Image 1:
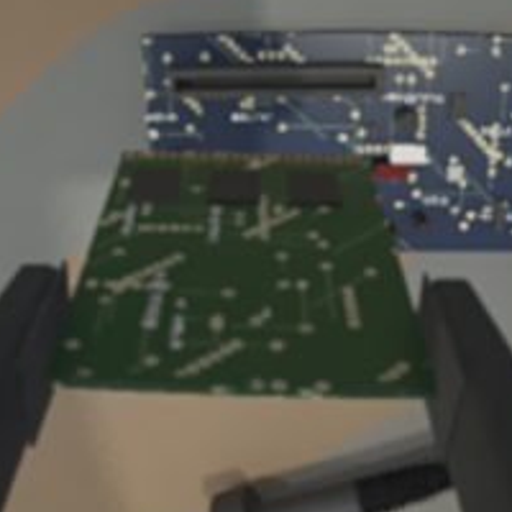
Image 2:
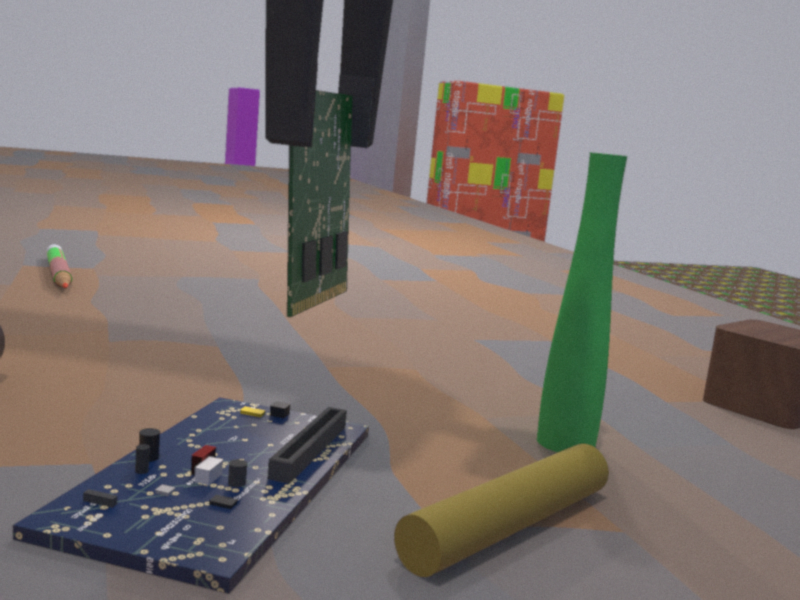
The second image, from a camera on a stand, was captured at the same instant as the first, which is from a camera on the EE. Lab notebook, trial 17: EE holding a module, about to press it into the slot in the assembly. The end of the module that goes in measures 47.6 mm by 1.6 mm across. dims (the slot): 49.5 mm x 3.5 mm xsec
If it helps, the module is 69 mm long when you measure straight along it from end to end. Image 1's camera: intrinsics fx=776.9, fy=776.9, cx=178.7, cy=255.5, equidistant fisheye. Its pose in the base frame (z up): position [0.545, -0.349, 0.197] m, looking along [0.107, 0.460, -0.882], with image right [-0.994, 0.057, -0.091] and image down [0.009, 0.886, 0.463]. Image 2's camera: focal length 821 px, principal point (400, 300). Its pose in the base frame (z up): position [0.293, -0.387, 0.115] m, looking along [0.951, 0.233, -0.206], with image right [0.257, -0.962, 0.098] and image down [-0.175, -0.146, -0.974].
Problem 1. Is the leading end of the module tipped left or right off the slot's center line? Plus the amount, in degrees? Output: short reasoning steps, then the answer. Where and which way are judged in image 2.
Leading end at (319, 303)
50 mm back along its center line: (322, 152)
If it were straight, that would be at (331, 153)
The difference has a component of 8.9 px left
At about 3.1 px/mm, that's 8.9 / 3.1 = 2.9 mm
Its tail end leans asin(2.9 / 50) = 3° that way, so its leading end points right
Answer: 3° right
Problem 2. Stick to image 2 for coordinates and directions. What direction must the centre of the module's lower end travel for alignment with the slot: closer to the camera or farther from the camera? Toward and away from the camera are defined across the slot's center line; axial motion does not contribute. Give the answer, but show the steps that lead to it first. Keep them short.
Image 2: leading end at (319, 303), slot at (311, 431)
Image 1: leading end at (245, 156), slot at (276, 82)
Let g be the gap along the axis, d the offset away from image 2's camera, and s the offset to the right in image 2
s ≈ -0.8 mm
In image 2 it looks 42.6 mm out along the axis: 0.93 g + 0.37 d = 42.6
In image 1 it looks -7.5 mm across the axis (right is positive): -0.97 d - 0.25 s = -7.5
Solving: g = 42.6 mm, d = 7.9 mm
Answer: Closer
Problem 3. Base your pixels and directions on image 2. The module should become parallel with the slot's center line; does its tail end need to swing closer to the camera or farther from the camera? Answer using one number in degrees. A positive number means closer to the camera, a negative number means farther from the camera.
1
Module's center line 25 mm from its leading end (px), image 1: (244, 216)
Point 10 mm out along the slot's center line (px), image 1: (277, 93)
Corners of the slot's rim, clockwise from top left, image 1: (174, 78), (376, 75), (376, 89), (175, 91)
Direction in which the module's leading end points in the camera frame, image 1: [0.08, -0.51, 0.85]
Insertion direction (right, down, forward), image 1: [0.09, -0.46, 0.88]
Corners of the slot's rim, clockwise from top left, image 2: (277, 456), (331, 408), (340, 410), (287, 459)
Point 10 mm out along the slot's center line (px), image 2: (313, 403)
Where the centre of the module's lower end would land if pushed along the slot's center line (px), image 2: (309, 423)
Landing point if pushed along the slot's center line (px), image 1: (247, 96)
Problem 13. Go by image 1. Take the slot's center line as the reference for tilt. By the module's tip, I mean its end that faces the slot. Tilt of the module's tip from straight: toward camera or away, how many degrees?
Toward, 3°
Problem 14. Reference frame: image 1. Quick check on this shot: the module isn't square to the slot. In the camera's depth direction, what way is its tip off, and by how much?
Toward the camera, 3°
